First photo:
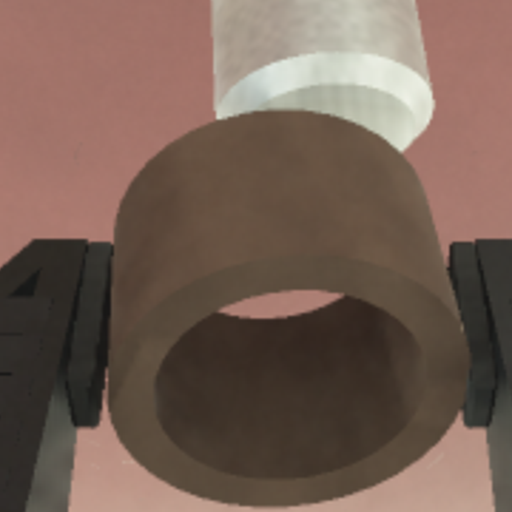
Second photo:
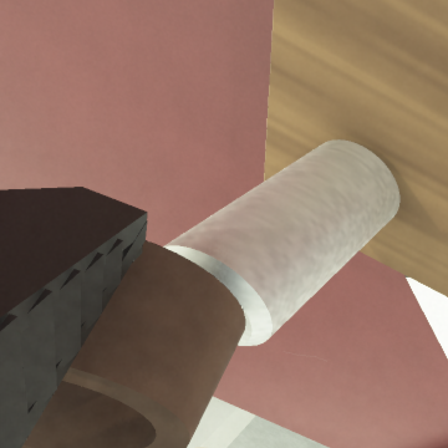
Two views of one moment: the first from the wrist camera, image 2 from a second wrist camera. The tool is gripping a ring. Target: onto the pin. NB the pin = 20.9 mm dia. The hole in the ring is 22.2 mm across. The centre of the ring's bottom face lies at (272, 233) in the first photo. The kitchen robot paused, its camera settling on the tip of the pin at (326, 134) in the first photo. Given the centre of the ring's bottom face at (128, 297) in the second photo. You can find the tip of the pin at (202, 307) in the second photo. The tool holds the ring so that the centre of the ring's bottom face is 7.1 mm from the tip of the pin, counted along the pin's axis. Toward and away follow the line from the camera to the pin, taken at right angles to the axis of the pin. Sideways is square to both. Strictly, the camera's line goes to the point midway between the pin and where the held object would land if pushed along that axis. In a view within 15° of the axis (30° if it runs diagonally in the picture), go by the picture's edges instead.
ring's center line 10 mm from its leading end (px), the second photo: (85, 358)
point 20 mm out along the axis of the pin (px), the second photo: (77, 406)
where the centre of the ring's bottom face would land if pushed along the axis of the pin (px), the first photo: (268, 167)
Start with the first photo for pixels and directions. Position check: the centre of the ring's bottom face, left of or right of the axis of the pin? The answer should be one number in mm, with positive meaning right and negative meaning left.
-5.9
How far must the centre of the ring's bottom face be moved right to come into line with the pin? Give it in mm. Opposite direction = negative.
+5.9
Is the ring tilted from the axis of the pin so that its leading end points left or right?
left
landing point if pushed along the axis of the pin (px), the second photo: (171, 267)
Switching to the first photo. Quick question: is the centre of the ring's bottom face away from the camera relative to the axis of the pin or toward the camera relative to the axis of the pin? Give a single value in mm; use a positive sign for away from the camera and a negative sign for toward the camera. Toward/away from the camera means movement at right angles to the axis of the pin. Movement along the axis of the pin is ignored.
+5.1
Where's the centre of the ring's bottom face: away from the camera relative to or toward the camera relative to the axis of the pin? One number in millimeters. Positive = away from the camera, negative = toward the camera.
+5.1
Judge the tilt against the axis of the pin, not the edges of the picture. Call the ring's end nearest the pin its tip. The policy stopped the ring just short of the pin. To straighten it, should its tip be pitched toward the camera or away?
Its tip should be pitched toward the camera.
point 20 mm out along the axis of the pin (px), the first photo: (349, 339)
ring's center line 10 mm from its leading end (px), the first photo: (282, 315)
